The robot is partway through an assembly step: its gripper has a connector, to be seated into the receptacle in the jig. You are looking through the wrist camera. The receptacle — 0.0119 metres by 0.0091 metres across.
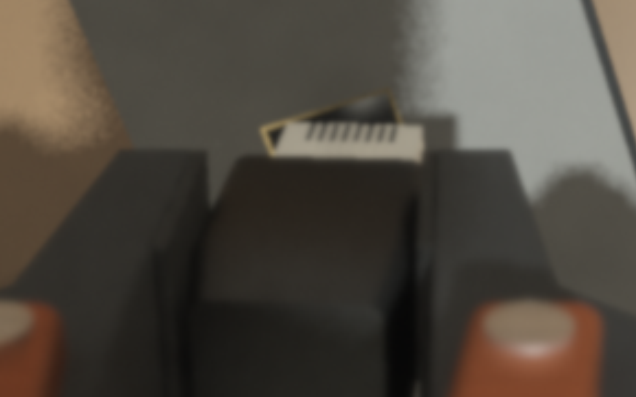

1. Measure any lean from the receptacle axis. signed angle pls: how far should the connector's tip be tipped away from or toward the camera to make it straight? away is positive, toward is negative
+2°
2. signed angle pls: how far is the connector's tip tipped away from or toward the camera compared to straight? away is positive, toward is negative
-2°
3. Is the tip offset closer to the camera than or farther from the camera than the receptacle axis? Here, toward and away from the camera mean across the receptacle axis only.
closer
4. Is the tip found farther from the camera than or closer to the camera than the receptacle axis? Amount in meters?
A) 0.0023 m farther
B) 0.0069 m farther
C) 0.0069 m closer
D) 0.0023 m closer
D
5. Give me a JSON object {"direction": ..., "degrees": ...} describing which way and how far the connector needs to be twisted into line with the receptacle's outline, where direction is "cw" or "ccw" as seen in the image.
{"direction": "ccw", "degrees": 19}
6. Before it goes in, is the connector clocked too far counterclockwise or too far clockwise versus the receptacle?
clockwise
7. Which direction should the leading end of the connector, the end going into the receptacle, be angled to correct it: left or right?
left
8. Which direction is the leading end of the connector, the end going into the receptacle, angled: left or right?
right
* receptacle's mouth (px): (338, 144)
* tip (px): (356, 158)
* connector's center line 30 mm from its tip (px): (302, 338)
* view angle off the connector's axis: 25°
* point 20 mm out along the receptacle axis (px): (322, 239)
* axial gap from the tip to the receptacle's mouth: 0.0081 m
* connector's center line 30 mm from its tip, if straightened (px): (332, 331)
